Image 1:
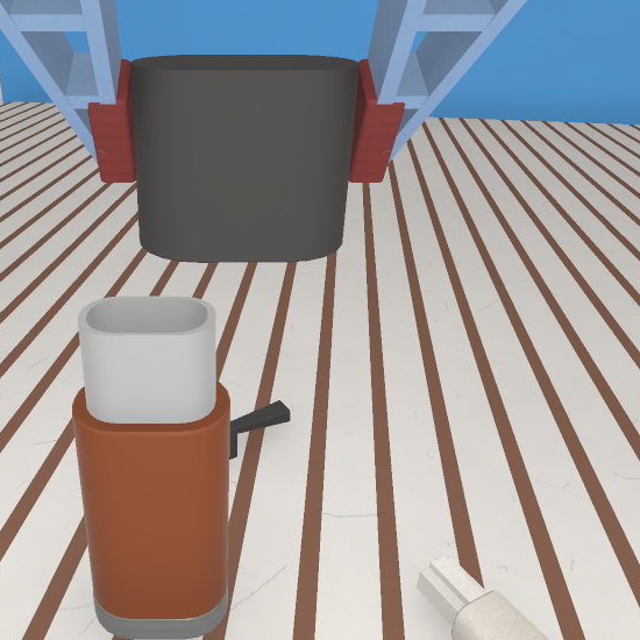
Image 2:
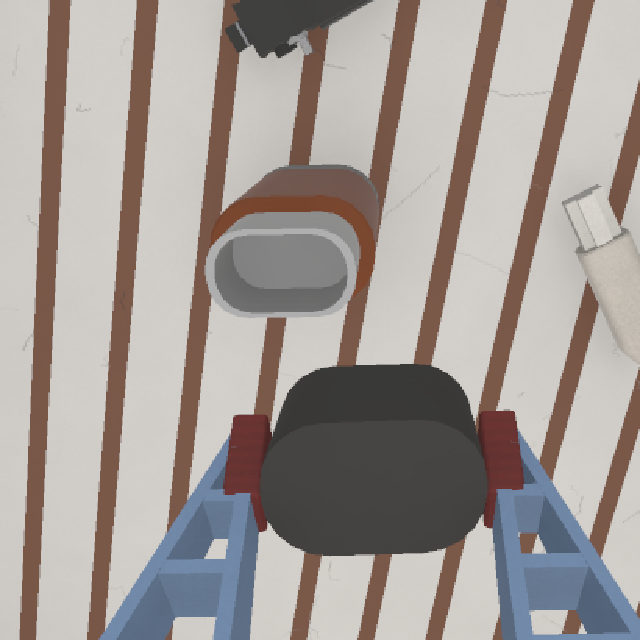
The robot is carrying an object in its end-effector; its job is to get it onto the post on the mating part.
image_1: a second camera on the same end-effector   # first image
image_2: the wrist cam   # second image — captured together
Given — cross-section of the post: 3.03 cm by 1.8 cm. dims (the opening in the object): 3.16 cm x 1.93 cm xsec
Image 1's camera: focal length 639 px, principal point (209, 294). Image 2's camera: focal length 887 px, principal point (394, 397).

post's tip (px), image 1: (147, 314)
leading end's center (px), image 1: (240, 237)
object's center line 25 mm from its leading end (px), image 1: (243, 86)
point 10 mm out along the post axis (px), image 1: (145, 273)
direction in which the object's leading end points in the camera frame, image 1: [0.00, 0.90, 0.44]
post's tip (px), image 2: (280, 274)
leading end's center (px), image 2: (376, 422)
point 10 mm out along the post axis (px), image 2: (274, 285)
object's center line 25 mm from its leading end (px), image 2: (374, 480)
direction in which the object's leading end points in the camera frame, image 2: [-0.01, -0.33, 0.94]
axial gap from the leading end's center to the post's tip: 26.8 mm
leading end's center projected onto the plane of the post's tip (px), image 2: (377, 375)
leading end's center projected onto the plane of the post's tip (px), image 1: (237, 369)

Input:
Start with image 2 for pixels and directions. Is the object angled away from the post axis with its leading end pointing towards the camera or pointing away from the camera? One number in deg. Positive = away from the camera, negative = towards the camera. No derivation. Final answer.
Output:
1

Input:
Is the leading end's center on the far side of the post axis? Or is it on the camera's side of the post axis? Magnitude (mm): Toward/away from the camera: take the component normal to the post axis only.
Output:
far side, 16.2 mm

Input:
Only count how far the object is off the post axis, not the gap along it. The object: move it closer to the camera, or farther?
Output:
Closer

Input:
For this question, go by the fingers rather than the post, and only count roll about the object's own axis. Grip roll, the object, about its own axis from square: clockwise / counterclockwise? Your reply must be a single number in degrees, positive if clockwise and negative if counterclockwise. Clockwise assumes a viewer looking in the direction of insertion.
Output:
-1

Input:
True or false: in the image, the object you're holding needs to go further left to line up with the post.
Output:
True

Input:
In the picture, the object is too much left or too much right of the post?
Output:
Too much right

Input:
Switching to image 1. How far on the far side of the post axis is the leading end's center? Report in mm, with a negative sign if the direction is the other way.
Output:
-22.6

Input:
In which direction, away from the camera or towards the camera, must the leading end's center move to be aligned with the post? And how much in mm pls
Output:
away, 22.6 mm
